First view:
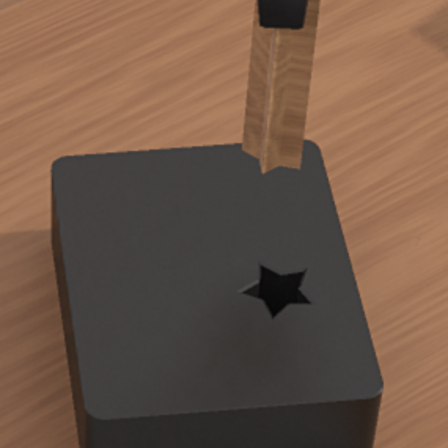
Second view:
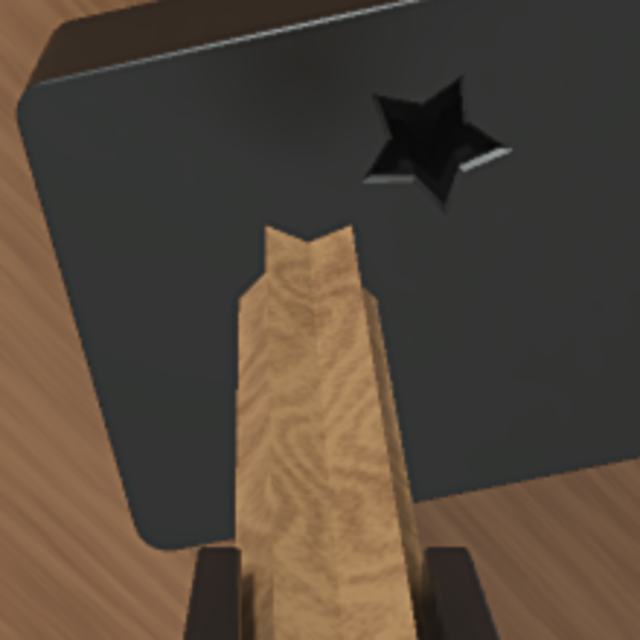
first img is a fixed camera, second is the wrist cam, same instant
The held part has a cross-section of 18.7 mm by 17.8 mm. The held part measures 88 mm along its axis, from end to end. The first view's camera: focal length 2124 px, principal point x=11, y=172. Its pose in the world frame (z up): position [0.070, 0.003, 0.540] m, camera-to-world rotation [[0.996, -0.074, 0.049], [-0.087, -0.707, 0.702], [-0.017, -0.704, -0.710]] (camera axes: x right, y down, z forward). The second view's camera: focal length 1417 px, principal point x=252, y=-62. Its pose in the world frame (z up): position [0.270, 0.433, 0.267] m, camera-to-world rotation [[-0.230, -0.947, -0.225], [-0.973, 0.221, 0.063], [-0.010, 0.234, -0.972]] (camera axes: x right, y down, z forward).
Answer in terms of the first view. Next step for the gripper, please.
Roll the held part 13 degrees anticlockwise, as seen from its tail end. Shift the held part 5 mm to the right and 21 mm nearer to the camera. Then guide it straight in.
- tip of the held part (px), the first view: x=274, y=152
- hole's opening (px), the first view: x=278, y=288
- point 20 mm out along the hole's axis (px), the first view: x=283, y=243
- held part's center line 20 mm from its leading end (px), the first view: x=279, y=105
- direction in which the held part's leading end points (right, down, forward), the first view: [0.01, 0.70, 0.72]
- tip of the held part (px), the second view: x=307, y=279
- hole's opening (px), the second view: x=431, y=144
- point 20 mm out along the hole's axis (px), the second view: x=446, y=195
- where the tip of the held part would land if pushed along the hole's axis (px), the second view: x=301, y=172
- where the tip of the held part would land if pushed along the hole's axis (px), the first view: x=265, y=237
